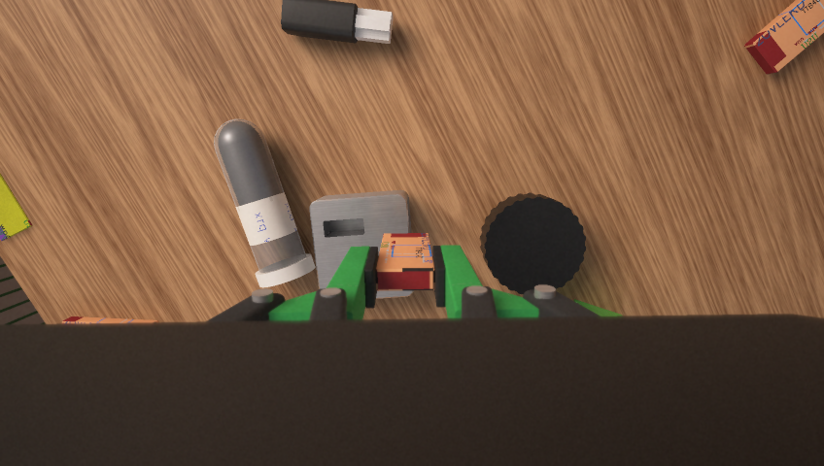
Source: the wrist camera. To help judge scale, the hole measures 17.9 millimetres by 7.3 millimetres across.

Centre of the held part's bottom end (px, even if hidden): (406, 241)
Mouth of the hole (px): (343, 227)
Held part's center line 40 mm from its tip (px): (405, 274)
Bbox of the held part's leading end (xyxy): [384, 233, 427, 248]
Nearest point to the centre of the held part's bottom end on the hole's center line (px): (332, 239)
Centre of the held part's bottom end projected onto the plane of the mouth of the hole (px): (408, 229)
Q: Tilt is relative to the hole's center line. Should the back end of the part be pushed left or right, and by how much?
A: Left, 2°
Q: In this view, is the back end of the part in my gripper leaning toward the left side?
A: No
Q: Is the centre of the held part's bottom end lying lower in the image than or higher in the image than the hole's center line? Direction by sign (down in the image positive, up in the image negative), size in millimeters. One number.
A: 1
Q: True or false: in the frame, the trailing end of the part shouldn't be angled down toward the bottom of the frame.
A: True
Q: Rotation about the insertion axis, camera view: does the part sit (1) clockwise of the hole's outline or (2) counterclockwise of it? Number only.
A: 1
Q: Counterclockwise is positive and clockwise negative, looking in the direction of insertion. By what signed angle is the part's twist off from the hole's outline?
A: -4°
